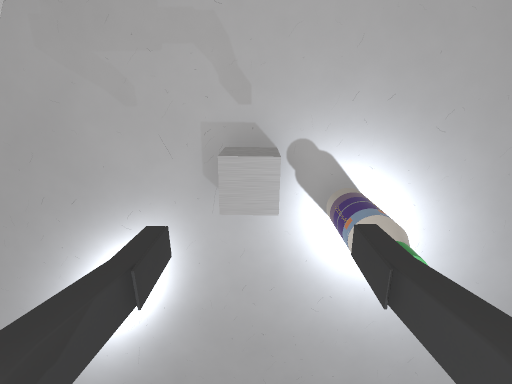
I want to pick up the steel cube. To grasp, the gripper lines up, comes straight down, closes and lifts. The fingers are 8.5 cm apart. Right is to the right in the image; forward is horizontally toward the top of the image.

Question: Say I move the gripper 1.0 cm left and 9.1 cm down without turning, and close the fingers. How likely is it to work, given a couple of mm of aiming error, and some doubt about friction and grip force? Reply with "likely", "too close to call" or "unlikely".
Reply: unlikely

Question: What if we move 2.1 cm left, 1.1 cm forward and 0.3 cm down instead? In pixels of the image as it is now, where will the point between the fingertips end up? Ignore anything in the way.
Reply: (216, 216)

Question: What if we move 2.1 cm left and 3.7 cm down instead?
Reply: (225, 211)

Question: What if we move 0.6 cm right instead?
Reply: (272, 240)

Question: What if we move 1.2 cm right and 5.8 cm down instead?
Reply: (278, 199)
